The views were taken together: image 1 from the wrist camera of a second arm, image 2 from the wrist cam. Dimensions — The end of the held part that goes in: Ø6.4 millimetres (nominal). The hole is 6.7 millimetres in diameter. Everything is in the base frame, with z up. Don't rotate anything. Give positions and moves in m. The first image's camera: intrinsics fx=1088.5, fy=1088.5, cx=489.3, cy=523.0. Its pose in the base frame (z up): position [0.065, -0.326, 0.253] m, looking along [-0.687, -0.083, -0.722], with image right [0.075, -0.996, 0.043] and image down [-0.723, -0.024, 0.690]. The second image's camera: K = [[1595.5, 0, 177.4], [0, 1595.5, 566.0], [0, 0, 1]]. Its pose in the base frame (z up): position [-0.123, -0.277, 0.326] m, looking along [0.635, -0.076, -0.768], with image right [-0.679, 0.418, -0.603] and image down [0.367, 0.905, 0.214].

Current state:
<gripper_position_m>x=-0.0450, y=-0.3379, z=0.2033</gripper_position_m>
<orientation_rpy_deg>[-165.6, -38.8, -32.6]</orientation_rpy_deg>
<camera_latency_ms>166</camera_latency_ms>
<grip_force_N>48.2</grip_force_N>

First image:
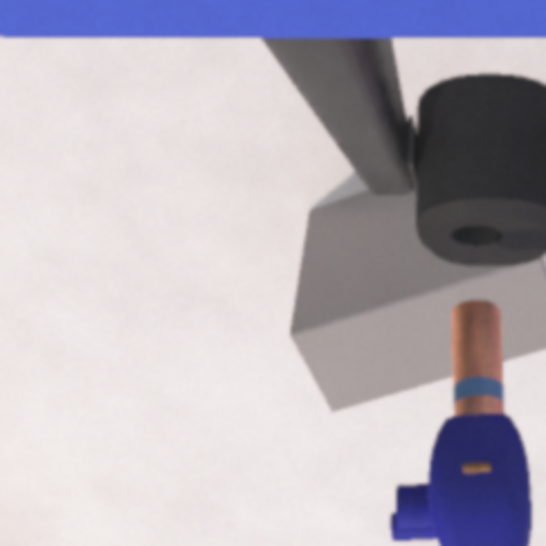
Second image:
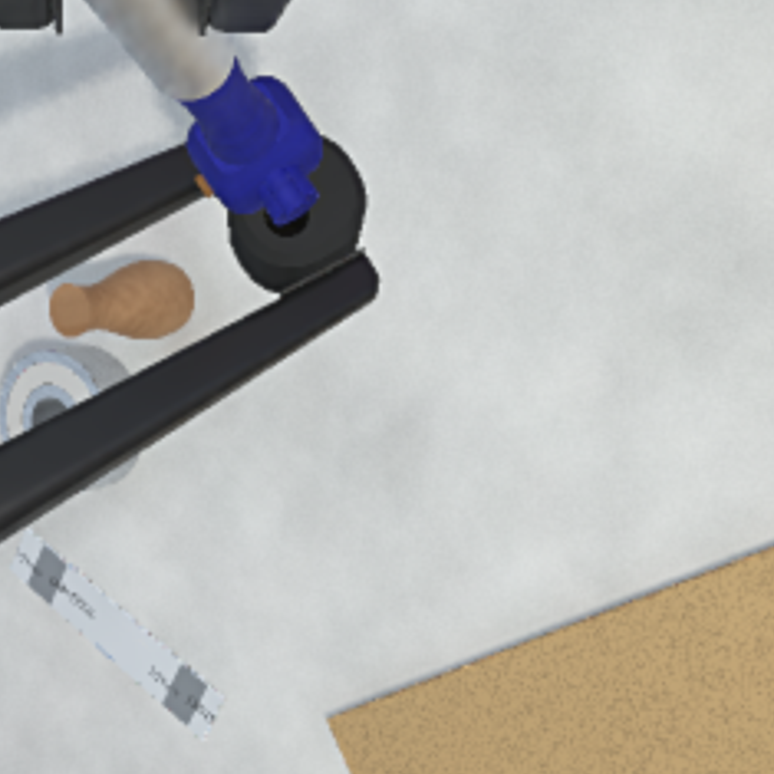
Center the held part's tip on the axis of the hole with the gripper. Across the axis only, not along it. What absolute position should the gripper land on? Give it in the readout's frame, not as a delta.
x=-0.0450, y=-0.3379, z=0.2033
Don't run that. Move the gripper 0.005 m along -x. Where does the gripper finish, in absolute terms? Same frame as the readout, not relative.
x=-0.0500, y=-0.3379, z=0.2033
